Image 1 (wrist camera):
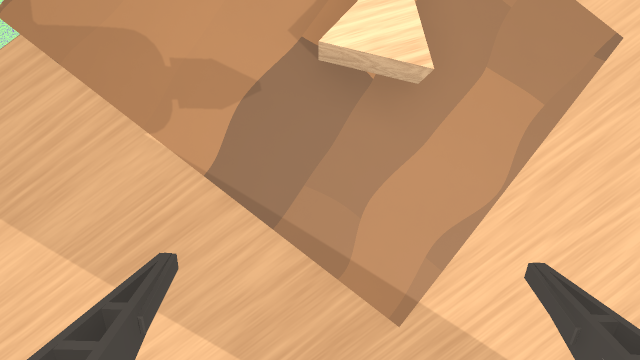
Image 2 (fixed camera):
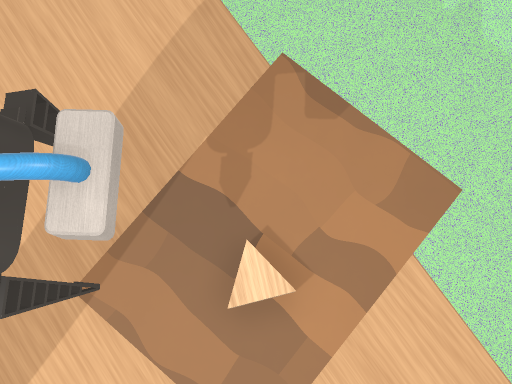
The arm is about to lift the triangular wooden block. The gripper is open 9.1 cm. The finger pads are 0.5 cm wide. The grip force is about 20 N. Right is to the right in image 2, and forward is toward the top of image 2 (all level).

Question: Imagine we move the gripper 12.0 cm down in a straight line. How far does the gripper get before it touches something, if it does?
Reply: All the way
